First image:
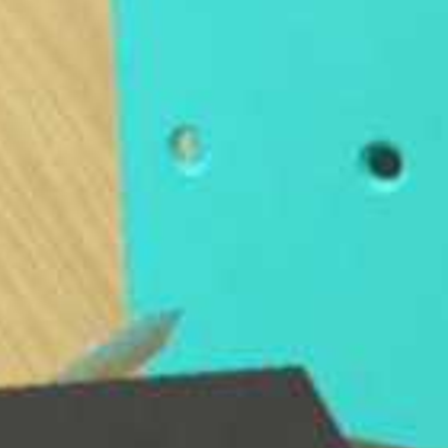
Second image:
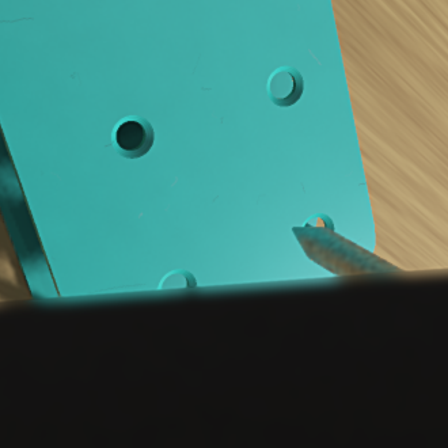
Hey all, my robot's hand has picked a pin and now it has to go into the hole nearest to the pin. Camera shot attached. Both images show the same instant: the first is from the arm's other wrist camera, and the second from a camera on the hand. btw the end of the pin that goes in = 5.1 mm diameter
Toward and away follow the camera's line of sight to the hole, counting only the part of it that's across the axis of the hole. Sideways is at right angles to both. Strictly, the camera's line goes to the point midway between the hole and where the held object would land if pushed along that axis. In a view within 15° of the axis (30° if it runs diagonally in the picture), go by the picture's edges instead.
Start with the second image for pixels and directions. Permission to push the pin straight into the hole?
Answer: Yes. It's lined up and straight, so push it straight in.
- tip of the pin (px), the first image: (179, 311)
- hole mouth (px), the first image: (382, 166)
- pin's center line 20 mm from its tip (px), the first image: (88, 376)
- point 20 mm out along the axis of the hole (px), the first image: (324, 208)
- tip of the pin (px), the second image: (294, 229)
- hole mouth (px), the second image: (132, 137)
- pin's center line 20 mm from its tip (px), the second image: (367, 271)
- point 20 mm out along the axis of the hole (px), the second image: (178, 163)
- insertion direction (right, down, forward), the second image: [-0.62, -0.33, 0.72]
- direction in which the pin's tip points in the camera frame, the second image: [-0.62, -0.33, 0.72]
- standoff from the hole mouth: 59.9 mm
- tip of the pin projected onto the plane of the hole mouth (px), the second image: (134, 136)
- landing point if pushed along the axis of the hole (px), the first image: (380, 165)
